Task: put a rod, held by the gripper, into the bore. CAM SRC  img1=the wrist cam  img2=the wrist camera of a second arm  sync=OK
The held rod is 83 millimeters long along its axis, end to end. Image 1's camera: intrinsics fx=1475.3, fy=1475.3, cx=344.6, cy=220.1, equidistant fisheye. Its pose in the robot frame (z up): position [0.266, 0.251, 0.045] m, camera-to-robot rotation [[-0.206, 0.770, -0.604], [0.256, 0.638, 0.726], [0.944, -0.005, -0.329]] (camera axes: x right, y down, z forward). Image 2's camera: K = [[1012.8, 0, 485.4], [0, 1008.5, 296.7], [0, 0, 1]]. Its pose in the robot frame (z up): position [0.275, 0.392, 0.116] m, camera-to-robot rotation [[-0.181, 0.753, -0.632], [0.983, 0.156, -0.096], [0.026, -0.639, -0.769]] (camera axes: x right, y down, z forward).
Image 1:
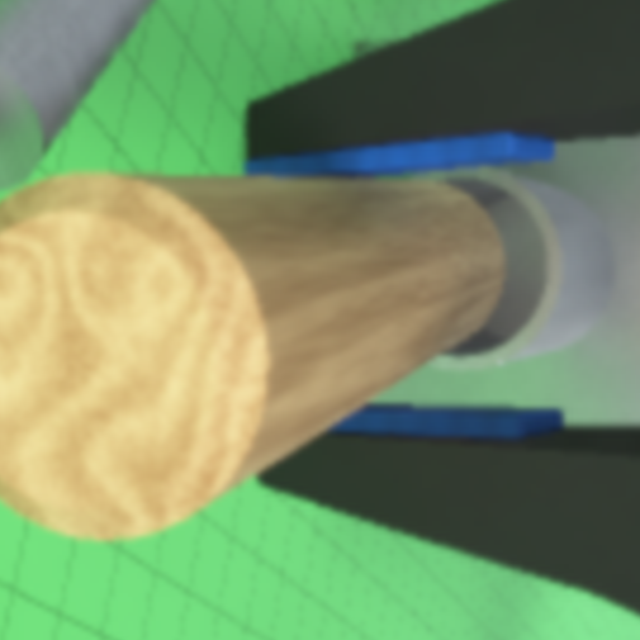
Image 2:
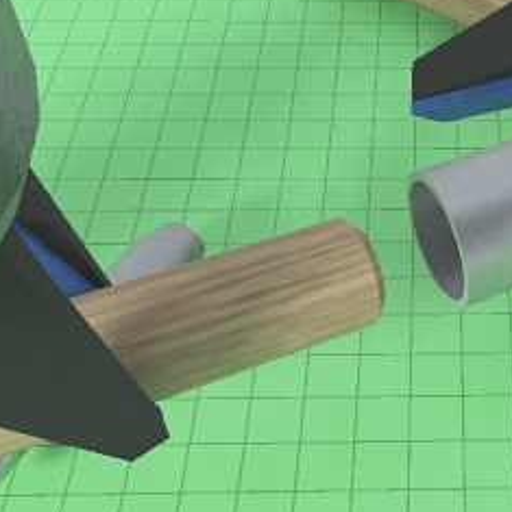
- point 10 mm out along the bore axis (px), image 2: x=374, y=262

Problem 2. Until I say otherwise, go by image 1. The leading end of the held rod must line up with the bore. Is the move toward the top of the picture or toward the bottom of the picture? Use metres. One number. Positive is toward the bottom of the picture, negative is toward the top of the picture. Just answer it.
0.0002

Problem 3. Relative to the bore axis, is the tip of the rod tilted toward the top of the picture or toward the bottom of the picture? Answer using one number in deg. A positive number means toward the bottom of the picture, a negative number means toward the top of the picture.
-3.4

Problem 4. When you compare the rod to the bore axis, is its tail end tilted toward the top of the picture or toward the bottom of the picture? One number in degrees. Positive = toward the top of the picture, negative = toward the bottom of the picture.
-3.4

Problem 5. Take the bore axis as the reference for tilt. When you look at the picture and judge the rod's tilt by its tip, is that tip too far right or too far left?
The tip is too far left.

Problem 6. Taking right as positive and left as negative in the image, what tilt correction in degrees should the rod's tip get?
5.7°
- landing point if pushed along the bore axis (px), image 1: x=453, y=265
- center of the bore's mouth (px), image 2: x=436, y=241
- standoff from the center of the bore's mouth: 0.0114 m

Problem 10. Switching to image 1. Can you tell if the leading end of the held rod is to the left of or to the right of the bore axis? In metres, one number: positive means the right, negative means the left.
-0.0007
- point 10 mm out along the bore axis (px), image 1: x=433, y=266
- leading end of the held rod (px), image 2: x=364, y=268
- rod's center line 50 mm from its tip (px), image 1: x=281, y=304
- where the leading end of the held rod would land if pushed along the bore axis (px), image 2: x=435, y=243
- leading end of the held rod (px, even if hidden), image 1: x=423, y=264
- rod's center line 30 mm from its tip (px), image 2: x=161, y=335
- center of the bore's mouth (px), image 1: x=459, y=267

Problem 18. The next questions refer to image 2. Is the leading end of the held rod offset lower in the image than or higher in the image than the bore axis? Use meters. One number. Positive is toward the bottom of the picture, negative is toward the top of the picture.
0.0003
